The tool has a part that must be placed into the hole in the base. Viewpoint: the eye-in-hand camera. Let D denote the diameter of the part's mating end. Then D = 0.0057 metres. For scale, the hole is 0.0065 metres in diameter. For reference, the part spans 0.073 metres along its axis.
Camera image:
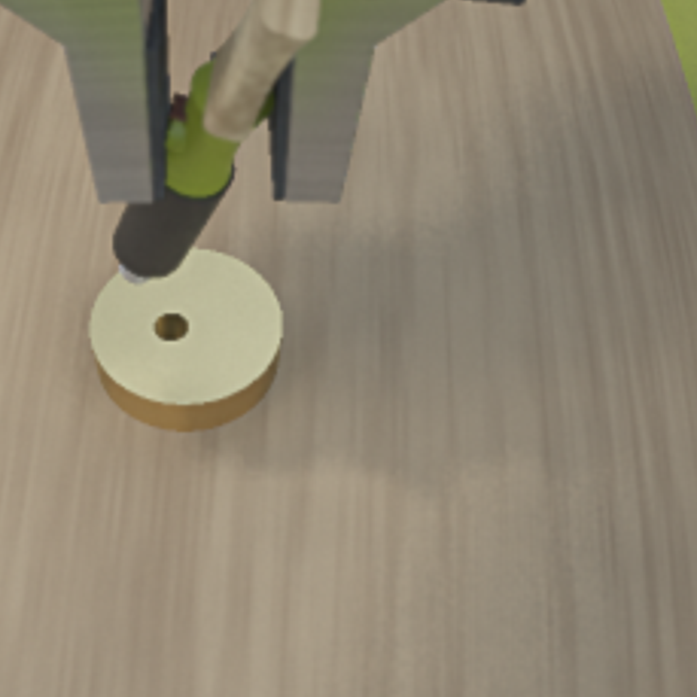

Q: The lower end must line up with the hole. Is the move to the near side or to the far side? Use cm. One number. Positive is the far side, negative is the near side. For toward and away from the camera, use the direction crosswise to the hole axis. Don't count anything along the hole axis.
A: 0.41
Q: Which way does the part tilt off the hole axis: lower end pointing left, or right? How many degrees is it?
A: Left, 15 deg
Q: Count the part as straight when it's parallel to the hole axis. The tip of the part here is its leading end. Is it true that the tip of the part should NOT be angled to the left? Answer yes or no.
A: yes
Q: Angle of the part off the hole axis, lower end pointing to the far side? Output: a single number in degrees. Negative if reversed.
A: 13
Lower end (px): (136, 269)
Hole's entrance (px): (171, 327)
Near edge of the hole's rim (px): (172, 341)
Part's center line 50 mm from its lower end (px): (227, 101)
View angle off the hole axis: 34 deg
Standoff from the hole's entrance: 2.39 cm
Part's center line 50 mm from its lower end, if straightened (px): (110, 34)
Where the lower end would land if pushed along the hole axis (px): (145, 347)
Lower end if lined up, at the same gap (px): (165, 247)
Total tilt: 20 deg
